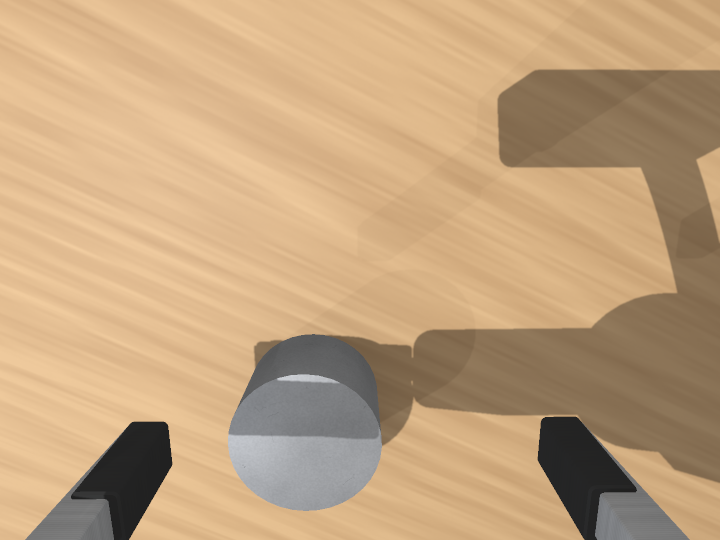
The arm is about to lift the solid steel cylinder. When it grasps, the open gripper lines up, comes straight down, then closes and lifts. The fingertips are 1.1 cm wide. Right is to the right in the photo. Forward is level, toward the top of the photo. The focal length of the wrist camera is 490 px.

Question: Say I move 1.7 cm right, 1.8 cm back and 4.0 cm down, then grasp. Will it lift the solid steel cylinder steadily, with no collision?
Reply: No.

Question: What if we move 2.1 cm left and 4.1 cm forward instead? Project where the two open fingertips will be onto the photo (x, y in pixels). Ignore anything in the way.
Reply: (72, 299) and (469, 295)
